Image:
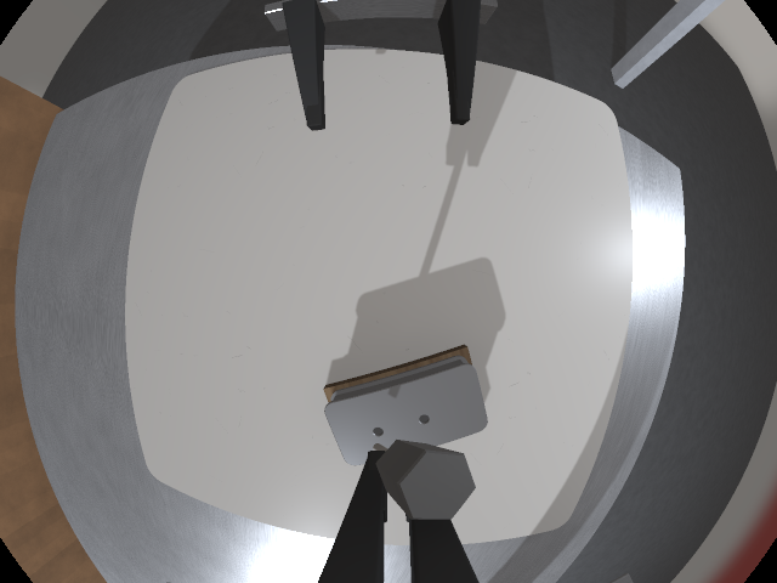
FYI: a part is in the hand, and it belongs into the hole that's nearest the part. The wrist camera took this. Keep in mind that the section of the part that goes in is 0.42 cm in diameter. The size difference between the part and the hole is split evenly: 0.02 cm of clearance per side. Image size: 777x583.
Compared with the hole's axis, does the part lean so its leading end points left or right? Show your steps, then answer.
Leading end at [377, 447]
50 mm back along its center line: [410, 470]
If it were straight, that would be at [369, 531]
The difference has a component of 34.2 px right
At about 3.63 px/mm, that's 34.2 / 3.63 = 9.4 mm
Its back end leans asin(9.4 / 50) = 11° that way, so its leading end points left
Final answer: Left
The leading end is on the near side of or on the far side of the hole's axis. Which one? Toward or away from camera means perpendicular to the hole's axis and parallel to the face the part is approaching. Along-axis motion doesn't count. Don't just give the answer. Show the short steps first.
Leading end at [377, 447], hole at [378, 431]
Gap along the axis ≈ 10.3 mm
Pushed straight in, it lands at [378, 436]
Its miss has a component of 4.8 px to the far side
Scale that way ≈ 1.8 px/mm
Offset = 4.8 / 1.8 = 2.7 mm
Final answer: Far side
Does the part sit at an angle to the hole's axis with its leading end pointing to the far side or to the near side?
Far side
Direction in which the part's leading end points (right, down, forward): [-0.22, 0.39, 0.89]
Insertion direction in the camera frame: [0.01, -0.01, 1.00]
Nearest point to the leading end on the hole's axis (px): [377, 442]
